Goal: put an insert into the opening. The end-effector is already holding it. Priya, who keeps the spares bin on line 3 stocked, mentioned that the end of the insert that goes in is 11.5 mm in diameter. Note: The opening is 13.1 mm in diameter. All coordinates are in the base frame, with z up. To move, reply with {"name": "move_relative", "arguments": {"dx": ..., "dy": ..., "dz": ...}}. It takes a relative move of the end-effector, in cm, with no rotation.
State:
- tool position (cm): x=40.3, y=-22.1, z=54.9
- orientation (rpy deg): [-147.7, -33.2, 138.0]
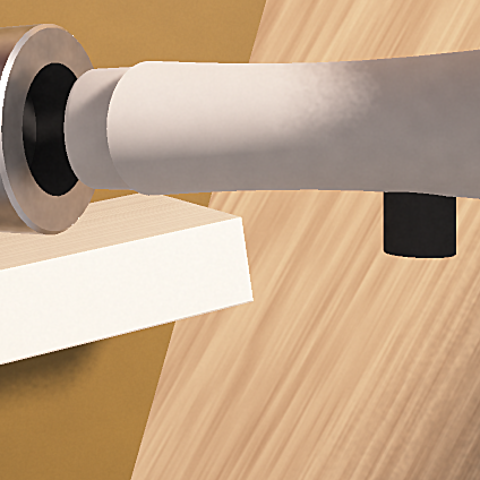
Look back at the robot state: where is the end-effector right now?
x=40.3, y=-22.1, z=54.9
